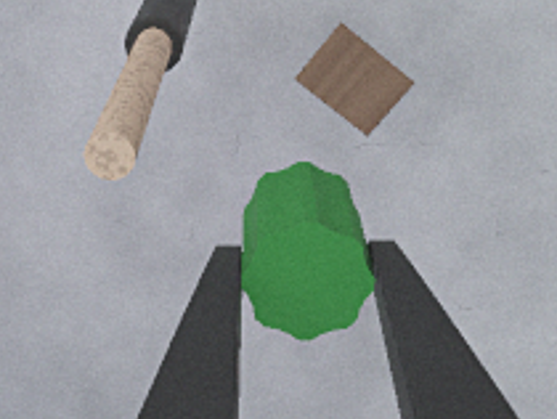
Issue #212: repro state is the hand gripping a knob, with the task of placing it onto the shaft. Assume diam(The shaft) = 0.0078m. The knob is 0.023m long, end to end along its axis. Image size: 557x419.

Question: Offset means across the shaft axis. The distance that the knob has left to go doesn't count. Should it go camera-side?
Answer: Yes.

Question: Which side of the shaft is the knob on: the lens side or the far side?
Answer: the far side

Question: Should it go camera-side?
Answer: Yes.

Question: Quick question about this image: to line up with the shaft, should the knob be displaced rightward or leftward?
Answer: It should be displaced leftward.

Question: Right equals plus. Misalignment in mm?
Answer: 30.5 mm
